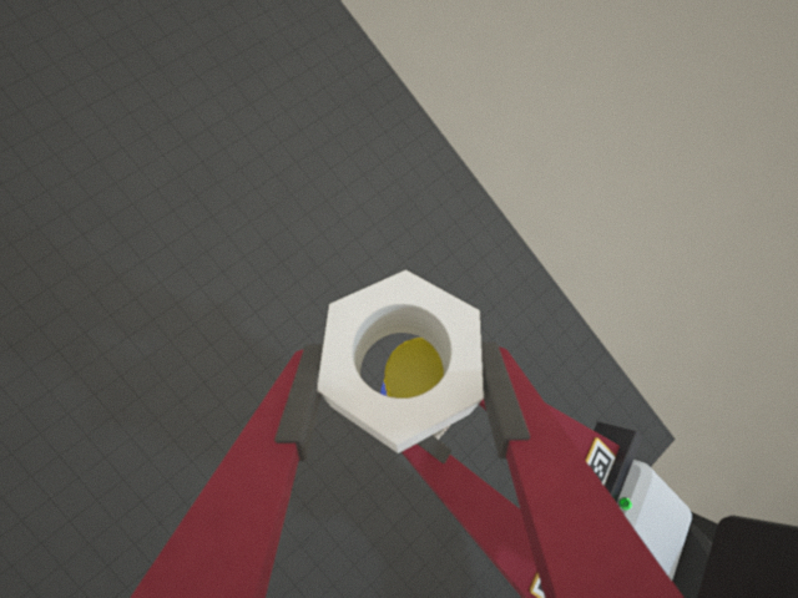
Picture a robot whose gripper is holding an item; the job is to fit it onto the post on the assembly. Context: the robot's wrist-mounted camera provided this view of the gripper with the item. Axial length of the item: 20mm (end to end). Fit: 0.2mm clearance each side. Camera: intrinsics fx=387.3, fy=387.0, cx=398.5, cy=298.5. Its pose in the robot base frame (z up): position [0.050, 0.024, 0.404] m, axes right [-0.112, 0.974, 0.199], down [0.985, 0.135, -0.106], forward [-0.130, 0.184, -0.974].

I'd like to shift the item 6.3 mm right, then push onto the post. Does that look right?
Yes. It's already straight, so go ahead.
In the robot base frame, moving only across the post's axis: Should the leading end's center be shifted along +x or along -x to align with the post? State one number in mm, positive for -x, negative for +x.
+0.5
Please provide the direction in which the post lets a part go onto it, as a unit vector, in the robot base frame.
[0.29, 0.24, -0.93]
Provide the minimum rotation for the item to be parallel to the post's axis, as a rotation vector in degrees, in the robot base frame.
[0, 2, 1]
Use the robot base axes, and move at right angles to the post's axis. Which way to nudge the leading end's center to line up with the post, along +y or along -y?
+y
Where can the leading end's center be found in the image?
(402, 371)
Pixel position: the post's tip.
(423, 373)
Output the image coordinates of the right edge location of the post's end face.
(460, 373)
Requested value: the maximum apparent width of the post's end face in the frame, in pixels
74
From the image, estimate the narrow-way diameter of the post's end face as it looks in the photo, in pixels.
72
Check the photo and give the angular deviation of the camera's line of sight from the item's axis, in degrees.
16
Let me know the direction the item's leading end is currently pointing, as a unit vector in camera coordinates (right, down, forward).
[0.01, 0.44, 0.90]
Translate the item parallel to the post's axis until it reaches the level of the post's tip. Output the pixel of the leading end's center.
(402, 373)
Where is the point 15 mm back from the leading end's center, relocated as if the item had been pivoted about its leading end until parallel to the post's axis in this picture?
(401, 357)
